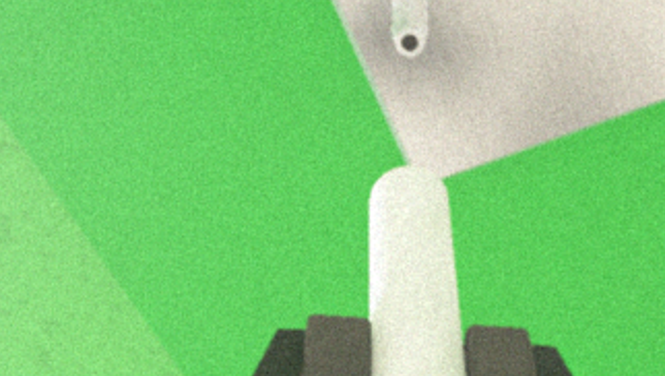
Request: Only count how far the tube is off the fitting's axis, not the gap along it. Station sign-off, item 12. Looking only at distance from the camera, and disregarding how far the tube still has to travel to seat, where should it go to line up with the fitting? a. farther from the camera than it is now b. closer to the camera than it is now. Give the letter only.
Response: b
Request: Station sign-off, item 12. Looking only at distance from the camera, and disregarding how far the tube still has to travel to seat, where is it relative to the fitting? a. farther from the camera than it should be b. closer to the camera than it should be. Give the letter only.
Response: a
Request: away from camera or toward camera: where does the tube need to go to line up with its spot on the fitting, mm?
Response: toward camera, 7 mm
